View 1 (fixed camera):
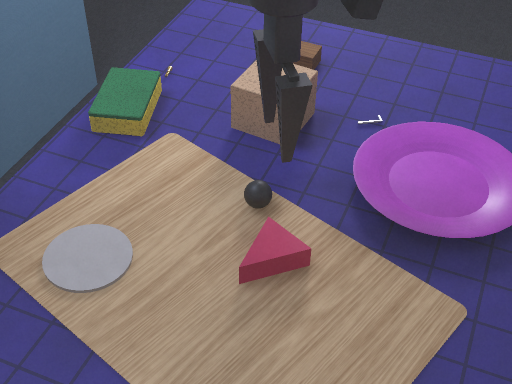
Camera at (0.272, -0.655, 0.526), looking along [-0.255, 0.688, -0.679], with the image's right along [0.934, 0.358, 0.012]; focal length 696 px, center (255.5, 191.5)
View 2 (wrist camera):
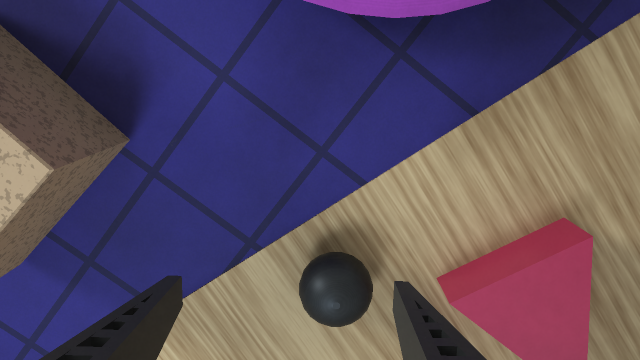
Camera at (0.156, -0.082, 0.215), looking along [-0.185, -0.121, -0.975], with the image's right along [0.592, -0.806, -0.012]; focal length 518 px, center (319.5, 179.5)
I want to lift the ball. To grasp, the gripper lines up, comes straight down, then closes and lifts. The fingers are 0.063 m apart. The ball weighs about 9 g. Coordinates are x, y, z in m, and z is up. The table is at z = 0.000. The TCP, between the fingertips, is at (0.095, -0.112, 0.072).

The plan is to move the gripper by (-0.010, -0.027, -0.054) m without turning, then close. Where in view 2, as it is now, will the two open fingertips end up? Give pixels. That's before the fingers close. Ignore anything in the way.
(260, 288) and (413, 292)

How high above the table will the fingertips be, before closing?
0.018 m

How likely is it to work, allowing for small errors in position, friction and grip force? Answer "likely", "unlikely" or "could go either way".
likely

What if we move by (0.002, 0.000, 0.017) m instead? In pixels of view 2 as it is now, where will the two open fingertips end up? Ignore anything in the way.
(169, 312) and (407, 318)
